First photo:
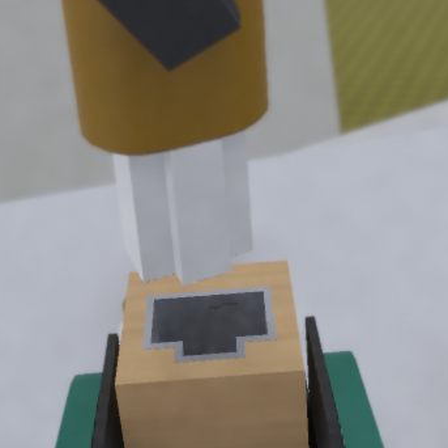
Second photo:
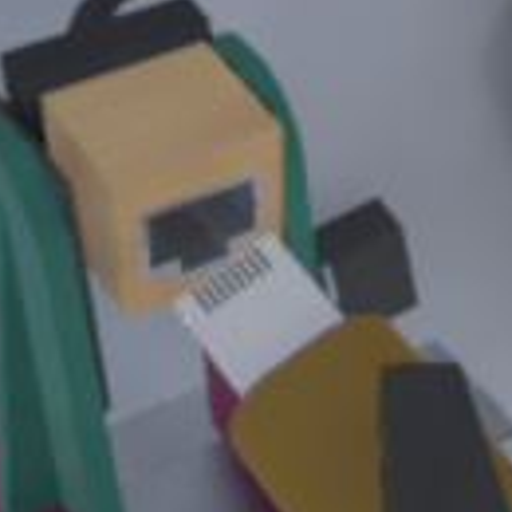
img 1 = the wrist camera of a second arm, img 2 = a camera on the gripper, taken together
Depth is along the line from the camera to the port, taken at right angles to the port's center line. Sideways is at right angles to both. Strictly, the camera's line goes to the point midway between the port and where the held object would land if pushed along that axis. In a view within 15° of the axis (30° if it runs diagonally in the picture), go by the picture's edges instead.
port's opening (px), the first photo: (209, 316)
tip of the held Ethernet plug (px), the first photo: (188, 250)
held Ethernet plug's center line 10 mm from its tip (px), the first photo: (180, 164)
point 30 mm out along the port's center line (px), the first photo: (183, 55)
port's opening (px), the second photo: (202, 223)
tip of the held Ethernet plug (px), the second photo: (231, 283)
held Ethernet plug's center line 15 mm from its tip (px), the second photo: (312, 383)
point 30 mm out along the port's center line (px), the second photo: (360, 420)
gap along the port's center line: 9 mm
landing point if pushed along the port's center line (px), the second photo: (189, 230)
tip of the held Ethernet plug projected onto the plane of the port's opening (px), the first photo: (195, 319)
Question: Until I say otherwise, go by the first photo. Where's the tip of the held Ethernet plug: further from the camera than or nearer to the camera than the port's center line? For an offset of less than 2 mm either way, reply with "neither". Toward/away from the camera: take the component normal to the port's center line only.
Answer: neither
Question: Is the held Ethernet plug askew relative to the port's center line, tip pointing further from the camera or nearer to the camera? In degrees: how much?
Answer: 0°
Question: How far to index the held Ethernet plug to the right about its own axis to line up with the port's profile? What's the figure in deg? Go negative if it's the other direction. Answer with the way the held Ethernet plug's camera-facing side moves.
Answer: -21
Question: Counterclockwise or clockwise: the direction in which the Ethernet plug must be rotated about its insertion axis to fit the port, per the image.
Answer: clockwise
